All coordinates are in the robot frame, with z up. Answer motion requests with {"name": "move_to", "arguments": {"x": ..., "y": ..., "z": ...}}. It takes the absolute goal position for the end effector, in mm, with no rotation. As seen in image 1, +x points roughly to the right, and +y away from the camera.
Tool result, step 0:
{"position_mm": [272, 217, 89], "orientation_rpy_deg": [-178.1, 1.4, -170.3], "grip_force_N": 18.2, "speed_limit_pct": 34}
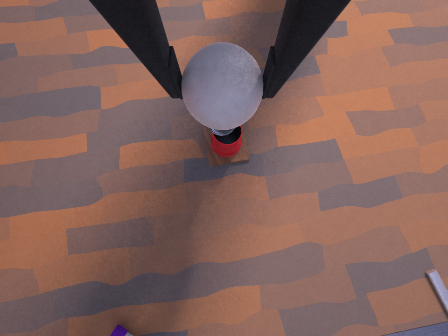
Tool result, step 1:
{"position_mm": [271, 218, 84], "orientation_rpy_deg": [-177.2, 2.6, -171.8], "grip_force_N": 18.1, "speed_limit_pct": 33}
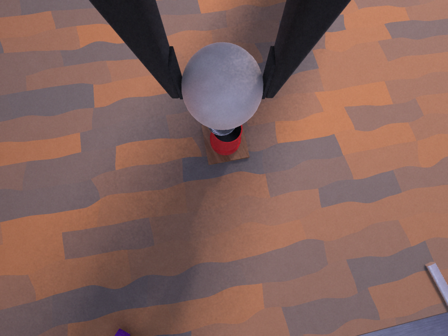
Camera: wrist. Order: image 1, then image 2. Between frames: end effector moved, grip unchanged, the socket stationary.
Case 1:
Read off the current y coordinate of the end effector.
218

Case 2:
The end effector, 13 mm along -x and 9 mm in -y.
{"name": "move_to", "arguments": {"x": 258, "y": 209, "z": 84}}

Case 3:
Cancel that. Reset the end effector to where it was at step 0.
{"name": "move_to", "arguments": {"x": 272, "y": 217, "z": 89}}

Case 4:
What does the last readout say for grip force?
18.1 N
